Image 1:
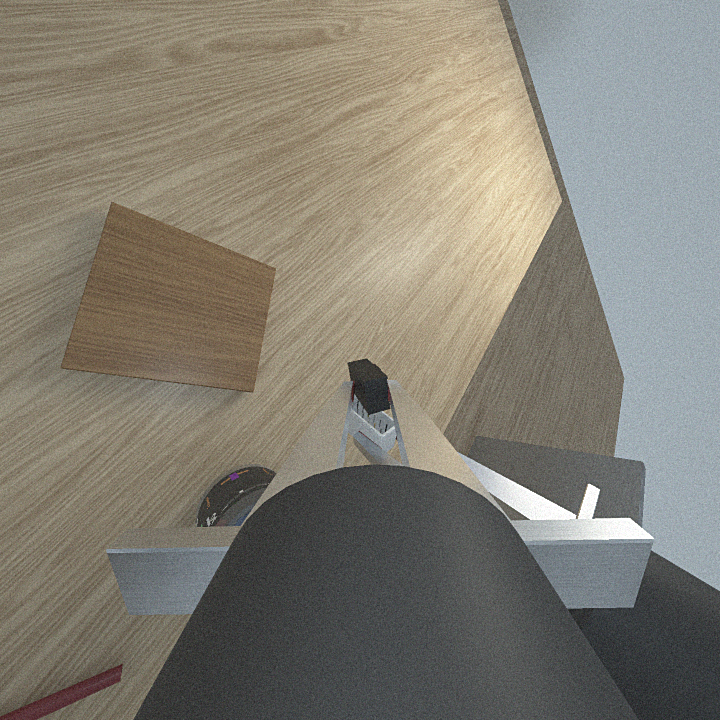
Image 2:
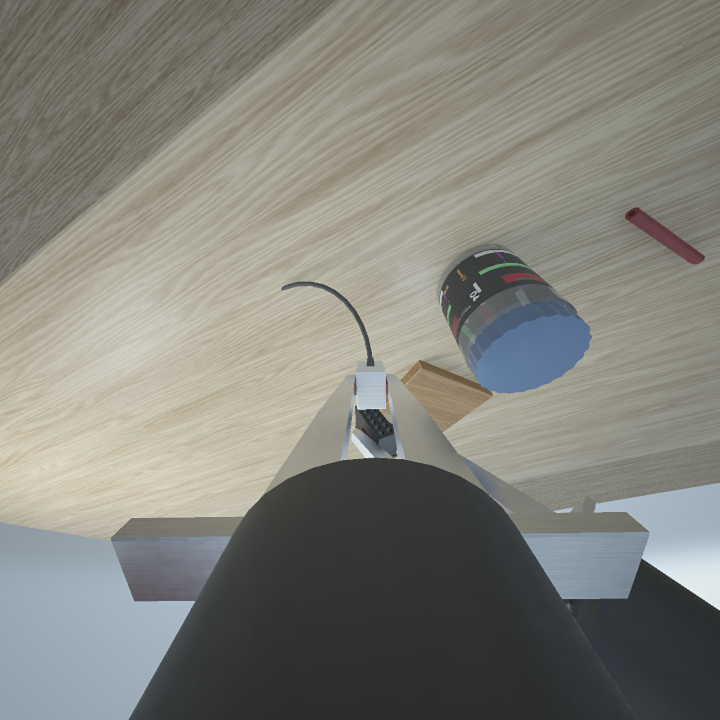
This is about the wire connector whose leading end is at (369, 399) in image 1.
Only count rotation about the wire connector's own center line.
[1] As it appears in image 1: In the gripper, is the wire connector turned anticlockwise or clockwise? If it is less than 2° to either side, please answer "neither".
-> Anticlockwise
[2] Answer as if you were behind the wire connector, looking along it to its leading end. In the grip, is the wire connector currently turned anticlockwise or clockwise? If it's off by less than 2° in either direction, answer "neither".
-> Anticlockwise
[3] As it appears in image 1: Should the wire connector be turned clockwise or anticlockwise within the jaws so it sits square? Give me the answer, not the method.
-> Clockwise
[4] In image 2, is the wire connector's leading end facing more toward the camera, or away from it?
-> Toward
